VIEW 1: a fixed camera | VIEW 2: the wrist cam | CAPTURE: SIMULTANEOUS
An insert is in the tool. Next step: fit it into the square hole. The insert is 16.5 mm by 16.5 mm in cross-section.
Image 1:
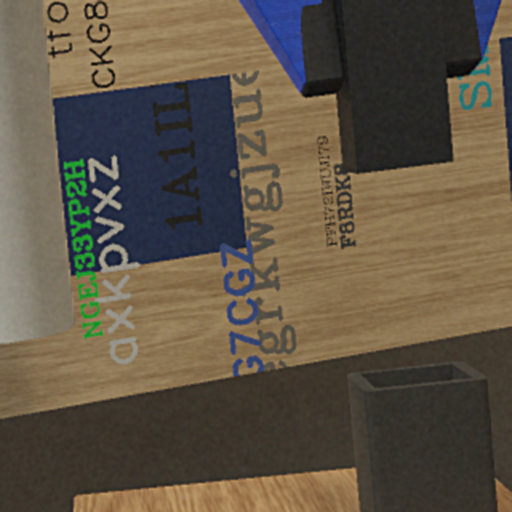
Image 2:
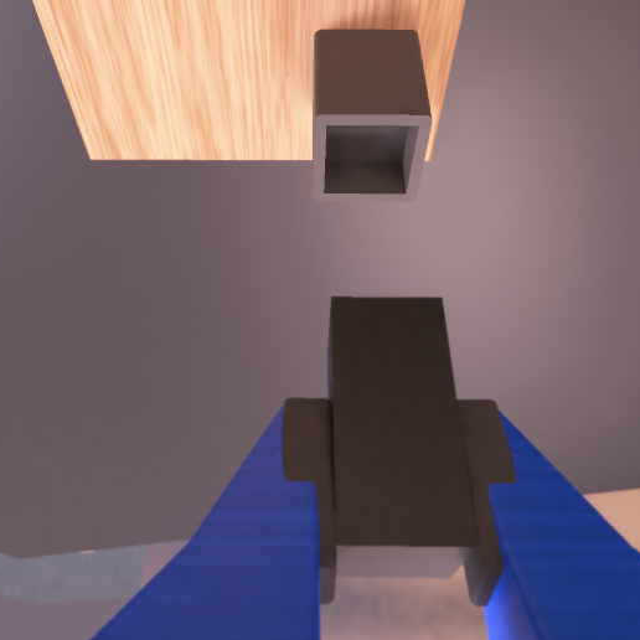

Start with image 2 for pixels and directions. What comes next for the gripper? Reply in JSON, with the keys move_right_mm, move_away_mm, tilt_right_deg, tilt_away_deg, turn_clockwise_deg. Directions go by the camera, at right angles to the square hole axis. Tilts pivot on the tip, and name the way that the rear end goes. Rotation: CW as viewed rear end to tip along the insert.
{"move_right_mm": 0.0, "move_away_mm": 0.1, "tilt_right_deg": 0, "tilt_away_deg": 0, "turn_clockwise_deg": 0}
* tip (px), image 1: (396, 166)
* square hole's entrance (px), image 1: (414, 375)
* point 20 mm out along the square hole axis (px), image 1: (405, 269)
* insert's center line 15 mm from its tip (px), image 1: (389, 83)
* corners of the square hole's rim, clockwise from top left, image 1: (360, 373), (452, 364), (473, 378), (375, 388)
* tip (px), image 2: (380, 327)
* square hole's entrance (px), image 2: (368, 161)
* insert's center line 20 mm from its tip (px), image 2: (389, 445)
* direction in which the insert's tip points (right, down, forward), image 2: [0.01, -0.84, 0.55]
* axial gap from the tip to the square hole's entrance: 39 mm
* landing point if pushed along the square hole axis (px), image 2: (368, 161)
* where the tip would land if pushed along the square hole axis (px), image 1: (414, 375)
